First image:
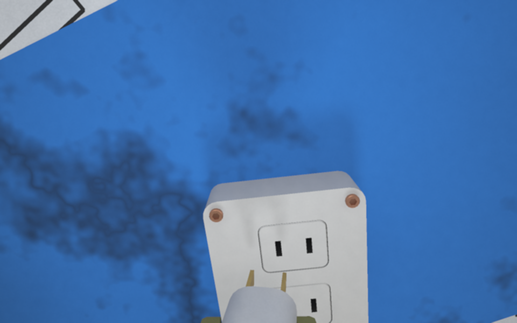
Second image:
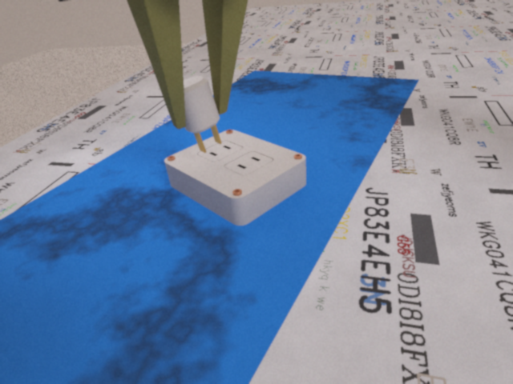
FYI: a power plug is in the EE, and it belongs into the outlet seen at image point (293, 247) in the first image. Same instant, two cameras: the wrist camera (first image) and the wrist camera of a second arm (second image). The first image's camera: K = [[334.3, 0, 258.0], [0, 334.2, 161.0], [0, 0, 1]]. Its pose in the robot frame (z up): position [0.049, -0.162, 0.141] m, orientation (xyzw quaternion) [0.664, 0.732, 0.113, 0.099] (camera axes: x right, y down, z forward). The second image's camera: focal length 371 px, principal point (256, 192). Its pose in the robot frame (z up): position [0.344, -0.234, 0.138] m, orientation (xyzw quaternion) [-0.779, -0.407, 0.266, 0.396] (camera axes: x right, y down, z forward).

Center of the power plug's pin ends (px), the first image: (268, 277)
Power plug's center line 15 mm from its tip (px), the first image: (263, 303)
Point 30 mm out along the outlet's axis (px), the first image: (303, 296)
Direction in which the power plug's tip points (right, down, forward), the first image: [0.14, -0.26, 0.96]
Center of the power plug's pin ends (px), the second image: (211, 147)
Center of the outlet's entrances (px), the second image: (220, 150)
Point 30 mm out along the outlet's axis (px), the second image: (213, 110)
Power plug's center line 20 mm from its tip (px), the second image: (201, 120)
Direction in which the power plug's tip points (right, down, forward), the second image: [0.23, 0.78, 0.58]
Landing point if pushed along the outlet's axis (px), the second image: (213, 159)
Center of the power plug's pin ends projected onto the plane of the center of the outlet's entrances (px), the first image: (267, 263)
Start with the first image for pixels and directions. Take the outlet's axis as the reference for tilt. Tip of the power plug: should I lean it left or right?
Left.
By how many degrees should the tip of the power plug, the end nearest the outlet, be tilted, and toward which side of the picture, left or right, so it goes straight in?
8° to the left
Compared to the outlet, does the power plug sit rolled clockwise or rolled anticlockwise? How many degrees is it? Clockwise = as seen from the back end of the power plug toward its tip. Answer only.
6° clockwise
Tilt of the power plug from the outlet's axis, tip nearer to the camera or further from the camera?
Further
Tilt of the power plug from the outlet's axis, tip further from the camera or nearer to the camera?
Further
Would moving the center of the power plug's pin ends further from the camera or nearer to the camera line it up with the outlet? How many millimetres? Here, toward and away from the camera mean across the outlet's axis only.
6.5 mm nearer
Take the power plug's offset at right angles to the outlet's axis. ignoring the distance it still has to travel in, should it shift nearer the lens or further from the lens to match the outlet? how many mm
nearer the lens, 6.5 mm
